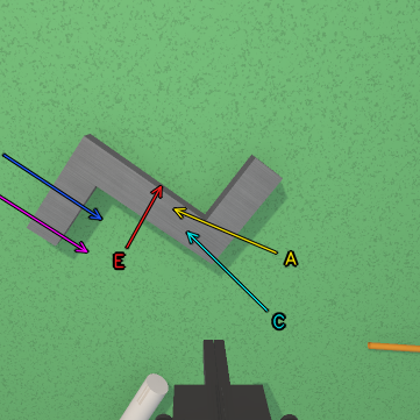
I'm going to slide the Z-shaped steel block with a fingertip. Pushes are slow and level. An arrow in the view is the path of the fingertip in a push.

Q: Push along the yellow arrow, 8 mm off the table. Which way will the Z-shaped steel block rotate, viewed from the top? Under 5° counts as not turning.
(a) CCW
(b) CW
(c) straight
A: c
